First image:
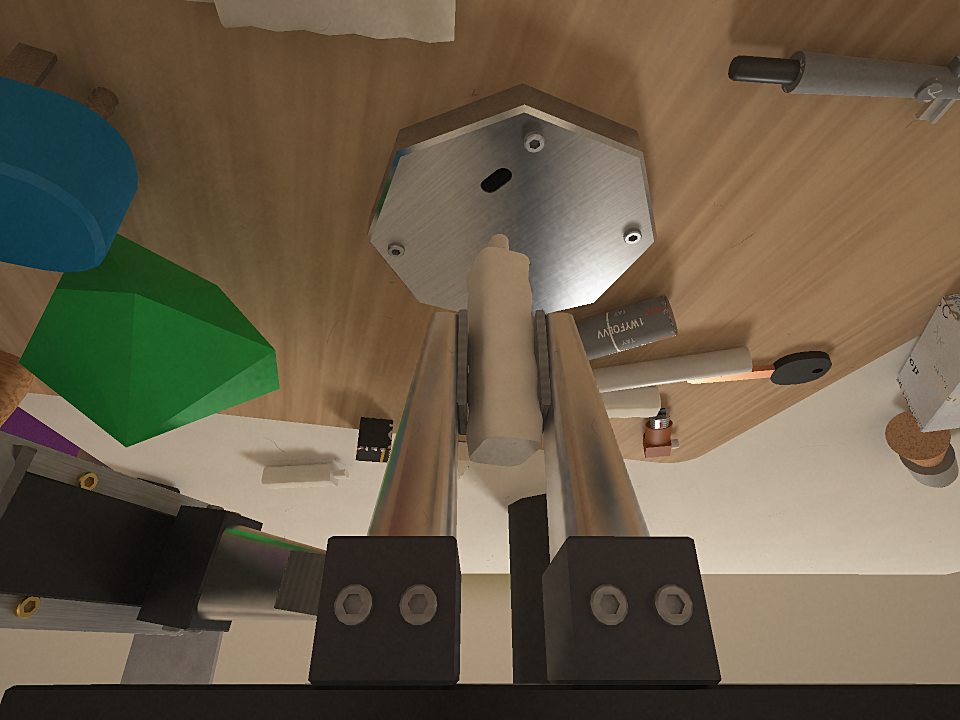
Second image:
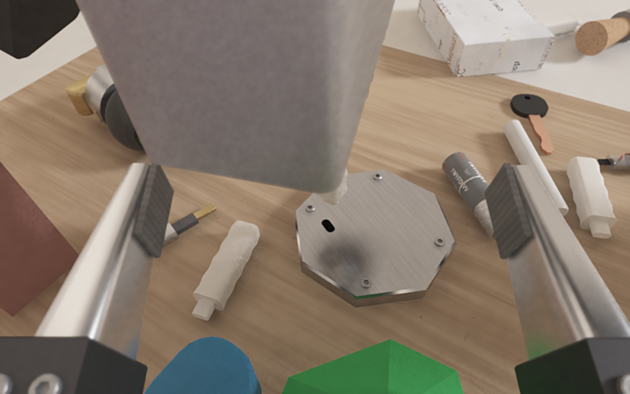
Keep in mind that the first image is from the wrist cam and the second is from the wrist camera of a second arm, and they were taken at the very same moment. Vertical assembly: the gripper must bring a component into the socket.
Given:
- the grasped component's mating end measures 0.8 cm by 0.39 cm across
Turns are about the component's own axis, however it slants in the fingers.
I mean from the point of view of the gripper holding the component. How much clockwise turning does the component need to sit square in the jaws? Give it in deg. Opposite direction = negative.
-19
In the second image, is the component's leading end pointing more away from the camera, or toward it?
Away
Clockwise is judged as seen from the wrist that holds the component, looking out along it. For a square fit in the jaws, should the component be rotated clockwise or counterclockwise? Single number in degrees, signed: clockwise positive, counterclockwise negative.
-19
